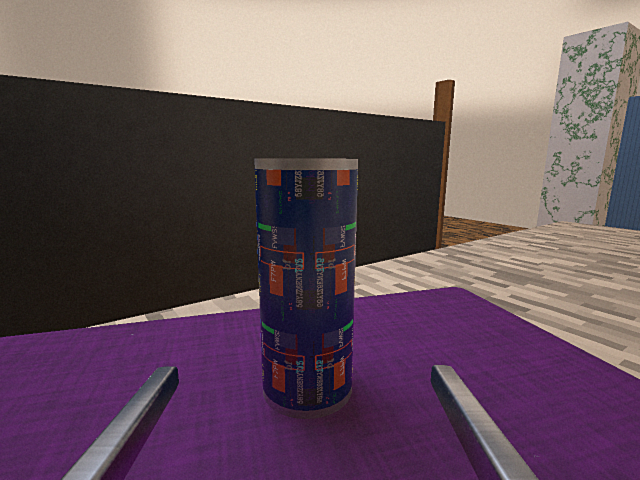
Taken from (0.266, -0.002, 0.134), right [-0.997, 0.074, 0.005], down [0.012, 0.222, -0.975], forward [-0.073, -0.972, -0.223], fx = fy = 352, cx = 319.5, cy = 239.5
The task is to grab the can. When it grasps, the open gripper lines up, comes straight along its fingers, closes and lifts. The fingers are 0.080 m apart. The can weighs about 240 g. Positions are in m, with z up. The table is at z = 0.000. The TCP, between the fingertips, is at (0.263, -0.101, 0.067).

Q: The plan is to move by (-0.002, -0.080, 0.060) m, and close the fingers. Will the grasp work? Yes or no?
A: Yes

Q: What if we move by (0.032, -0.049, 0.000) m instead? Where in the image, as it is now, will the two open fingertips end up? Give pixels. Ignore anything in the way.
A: (138, 312) and (318, 312)

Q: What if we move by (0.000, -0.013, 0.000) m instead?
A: (190, 352) and (416, 351)
